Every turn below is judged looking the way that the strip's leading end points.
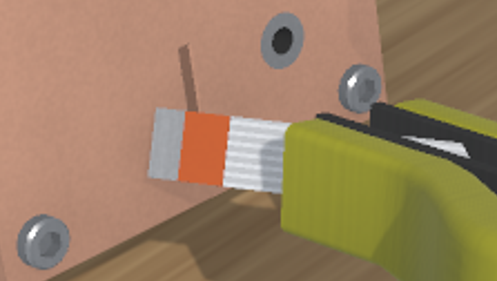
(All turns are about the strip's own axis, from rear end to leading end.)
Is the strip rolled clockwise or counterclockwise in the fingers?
clockwise
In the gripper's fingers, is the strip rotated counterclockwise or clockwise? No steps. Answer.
clockwise
